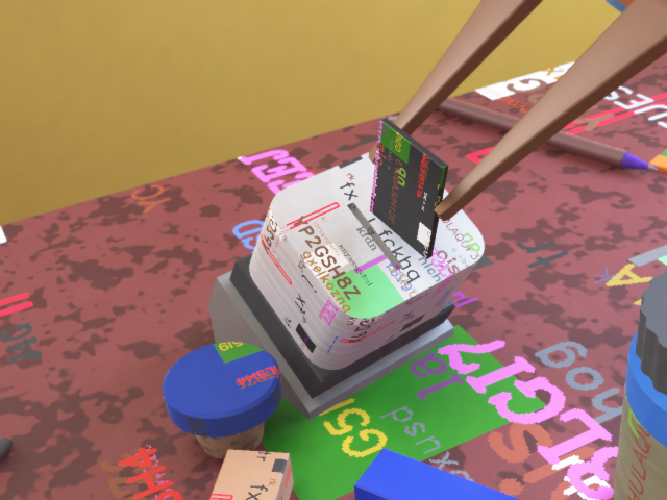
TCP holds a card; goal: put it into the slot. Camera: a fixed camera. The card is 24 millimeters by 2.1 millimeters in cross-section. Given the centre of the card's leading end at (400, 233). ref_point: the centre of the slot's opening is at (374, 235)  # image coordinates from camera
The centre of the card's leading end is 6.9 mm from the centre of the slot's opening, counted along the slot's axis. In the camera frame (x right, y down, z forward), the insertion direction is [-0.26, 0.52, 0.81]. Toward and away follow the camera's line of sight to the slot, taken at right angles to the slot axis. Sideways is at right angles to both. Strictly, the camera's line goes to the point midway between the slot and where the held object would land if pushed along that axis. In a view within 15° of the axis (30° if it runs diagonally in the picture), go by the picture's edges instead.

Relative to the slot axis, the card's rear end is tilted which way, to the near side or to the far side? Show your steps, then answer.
If it were straight, the card would be seen about 39° from end-on
It's seen about 47° from end-on
Its rear end leans 47 - 39 = 8° to the far side, so its leading end points to the near side
Answer: far side
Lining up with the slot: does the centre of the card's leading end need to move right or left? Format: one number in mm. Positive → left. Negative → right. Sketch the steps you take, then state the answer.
Leading end at (400, 233), slot at (374, 235)
Gap along the axis ≈ 6.9 mm
Pushed straight in, it lands at (392, 246)
Its miss has a component of 20.8 px right
Scale that way ≈ 3.54 px/mm
Offset = 20.8 / 3.54 = 5.9 mm
Answer: 5.9
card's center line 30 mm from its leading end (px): (412, 147)
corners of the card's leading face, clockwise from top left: (369, 211), (375, 208), (432, 257), (426, 260)
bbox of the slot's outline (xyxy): [346, 202, 403, 270]
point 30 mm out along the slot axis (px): (409, 173)
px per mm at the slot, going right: 3.5
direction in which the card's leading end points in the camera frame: [-0.06, 0.72, 0.69]
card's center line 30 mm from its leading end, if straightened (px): (437, 169)
